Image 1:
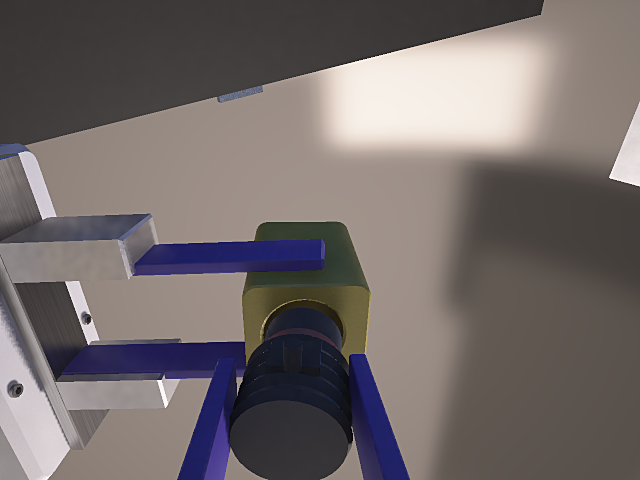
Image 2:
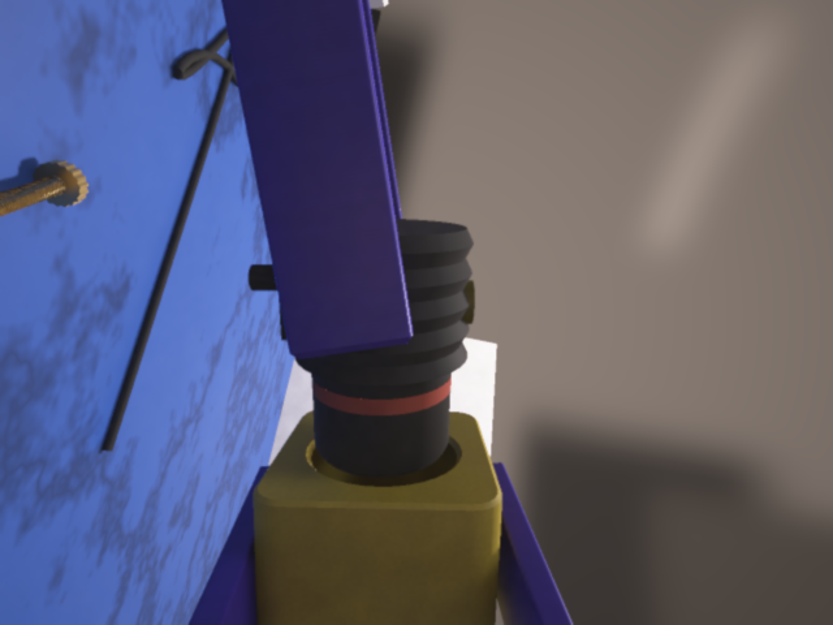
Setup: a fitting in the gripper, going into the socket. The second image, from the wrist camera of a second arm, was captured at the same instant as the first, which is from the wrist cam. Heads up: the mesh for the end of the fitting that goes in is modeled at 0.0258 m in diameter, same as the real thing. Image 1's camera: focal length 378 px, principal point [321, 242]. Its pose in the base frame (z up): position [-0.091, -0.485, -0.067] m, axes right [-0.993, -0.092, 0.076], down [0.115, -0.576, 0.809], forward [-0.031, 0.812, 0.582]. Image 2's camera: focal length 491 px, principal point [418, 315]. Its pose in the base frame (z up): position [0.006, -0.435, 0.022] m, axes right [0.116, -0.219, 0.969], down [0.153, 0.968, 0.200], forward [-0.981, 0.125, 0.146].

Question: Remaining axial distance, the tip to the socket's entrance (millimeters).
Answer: 1.7 mm
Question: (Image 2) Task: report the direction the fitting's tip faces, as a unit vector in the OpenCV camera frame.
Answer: [-0.02, 0.96, 0.27]
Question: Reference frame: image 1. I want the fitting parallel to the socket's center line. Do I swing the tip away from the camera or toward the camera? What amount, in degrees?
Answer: 0°
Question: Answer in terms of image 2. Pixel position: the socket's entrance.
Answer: [384, 448]
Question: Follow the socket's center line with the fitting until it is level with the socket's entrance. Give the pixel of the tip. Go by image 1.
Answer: [303, 334]
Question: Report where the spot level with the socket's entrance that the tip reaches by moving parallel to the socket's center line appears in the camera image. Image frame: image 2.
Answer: [382, 448]
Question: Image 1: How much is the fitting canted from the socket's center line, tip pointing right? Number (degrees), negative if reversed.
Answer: 7
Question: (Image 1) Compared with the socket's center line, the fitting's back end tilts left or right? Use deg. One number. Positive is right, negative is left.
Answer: -7
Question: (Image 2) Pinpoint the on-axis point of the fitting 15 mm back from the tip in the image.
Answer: [382, 368]
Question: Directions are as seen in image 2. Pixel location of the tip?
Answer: [382, 440]
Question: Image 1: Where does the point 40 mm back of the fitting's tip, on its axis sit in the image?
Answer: [289, 440]
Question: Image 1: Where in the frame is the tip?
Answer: [304, 337]
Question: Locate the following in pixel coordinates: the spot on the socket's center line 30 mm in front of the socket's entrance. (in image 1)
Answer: [307, 404]
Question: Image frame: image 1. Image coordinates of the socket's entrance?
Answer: [303, 335]
